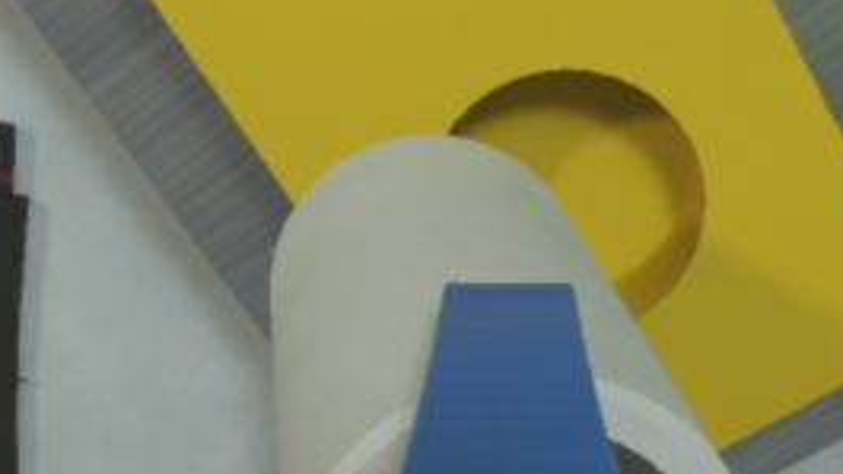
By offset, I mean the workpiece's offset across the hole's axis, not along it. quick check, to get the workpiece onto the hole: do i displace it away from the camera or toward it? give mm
away from the camera, 1.2 mm
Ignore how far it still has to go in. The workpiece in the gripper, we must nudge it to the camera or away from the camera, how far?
Away from the camera, 1.2 mm.
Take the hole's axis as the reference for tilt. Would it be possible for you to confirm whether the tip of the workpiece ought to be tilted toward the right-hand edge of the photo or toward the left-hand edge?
It ought to be tilted toward the right-hand edge.
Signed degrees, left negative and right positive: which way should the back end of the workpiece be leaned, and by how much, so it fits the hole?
-7°
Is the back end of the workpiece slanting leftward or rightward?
It slants rightward.
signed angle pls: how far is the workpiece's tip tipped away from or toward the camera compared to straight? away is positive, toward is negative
+4°
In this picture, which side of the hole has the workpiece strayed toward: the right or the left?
It has strayed toward the left.
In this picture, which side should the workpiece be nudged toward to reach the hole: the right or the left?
It should be nudged toward the right.
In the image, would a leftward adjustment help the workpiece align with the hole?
No
